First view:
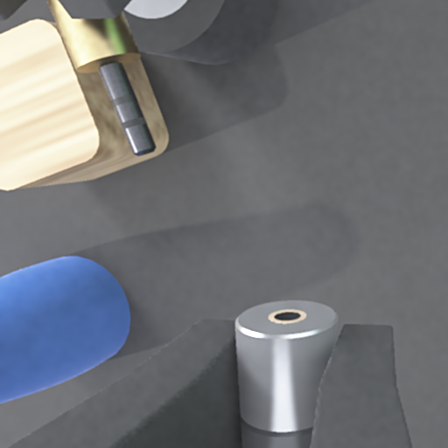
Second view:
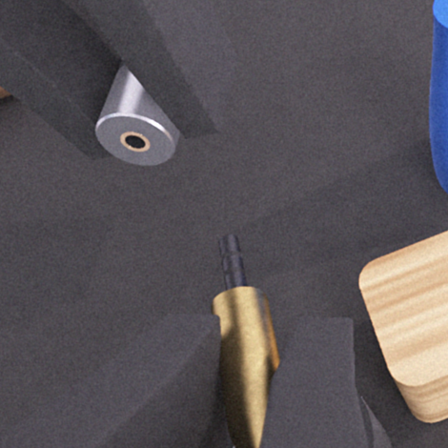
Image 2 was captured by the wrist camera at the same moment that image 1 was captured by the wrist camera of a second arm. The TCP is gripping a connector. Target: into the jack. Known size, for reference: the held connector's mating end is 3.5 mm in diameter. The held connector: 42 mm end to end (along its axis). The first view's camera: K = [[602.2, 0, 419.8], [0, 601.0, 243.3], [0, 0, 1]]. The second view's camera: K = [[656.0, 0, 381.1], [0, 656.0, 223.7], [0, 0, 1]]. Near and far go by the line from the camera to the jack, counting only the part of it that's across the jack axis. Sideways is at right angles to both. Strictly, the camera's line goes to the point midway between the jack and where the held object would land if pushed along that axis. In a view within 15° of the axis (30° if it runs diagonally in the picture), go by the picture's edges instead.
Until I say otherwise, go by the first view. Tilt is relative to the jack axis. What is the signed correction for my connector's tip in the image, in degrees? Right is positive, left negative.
-17°
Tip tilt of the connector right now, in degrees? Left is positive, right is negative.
-17°
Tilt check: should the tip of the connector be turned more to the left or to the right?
left
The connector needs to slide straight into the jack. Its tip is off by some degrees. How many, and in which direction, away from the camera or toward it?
8 degrees, toward the camera.
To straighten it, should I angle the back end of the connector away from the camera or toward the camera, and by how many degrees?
Toward the camera, 8 degrees
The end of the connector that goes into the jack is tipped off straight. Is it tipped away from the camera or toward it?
toward
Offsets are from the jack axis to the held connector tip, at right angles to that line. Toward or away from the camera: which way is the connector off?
Away from the camera
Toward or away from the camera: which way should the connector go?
Toward the camera
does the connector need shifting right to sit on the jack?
yes
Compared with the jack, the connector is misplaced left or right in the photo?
Left
